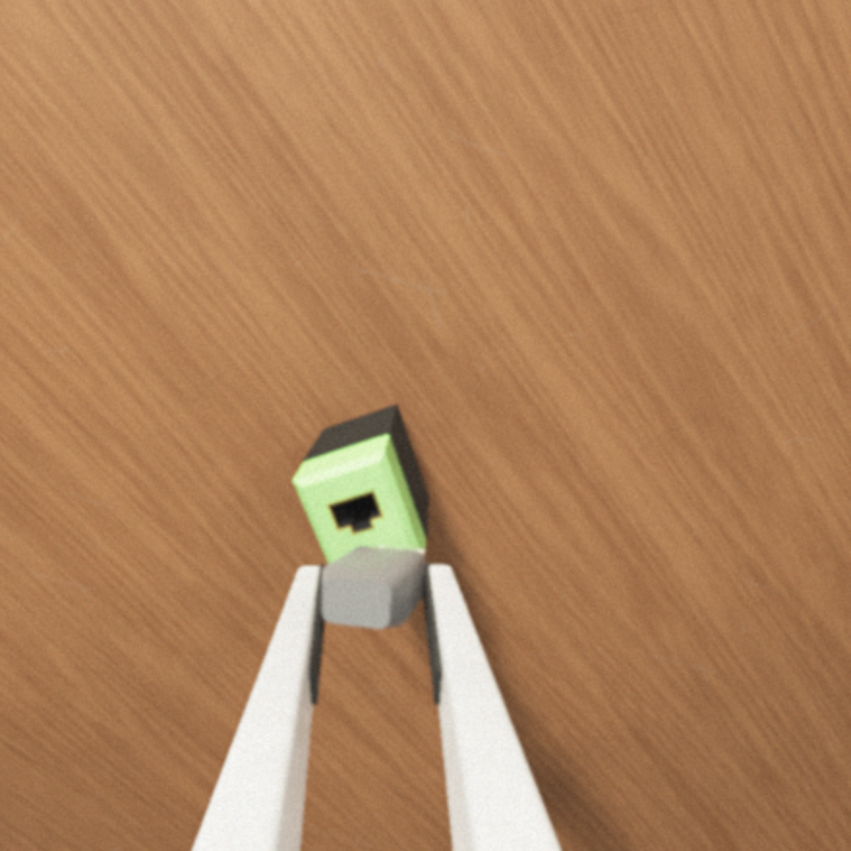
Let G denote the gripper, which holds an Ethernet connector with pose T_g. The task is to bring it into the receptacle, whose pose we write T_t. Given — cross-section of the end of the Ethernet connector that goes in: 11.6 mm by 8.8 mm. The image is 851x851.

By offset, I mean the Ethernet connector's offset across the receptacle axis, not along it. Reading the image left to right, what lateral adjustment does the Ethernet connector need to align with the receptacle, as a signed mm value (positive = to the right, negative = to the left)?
-13.8 mm

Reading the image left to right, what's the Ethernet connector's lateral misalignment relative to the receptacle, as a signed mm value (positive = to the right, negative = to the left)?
+13.8 mm

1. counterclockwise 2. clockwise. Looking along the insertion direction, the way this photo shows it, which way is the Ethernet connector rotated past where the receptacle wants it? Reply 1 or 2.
2

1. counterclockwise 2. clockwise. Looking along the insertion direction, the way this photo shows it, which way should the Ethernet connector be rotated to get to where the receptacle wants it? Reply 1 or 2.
1

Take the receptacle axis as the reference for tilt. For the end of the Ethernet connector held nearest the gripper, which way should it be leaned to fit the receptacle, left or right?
right

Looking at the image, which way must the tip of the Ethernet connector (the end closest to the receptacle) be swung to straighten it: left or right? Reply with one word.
left

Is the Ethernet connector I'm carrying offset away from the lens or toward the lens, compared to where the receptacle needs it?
It's offset away from the lens.

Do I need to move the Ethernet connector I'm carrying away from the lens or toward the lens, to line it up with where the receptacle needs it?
I need to move it toward the lens.

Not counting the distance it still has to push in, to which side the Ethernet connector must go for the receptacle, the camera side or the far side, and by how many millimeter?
To the camera side, 9.5 mm.

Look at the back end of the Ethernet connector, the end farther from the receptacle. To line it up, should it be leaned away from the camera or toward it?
Away

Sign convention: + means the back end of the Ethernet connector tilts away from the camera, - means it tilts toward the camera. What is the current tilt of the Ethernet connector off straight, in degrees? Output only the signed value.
-13
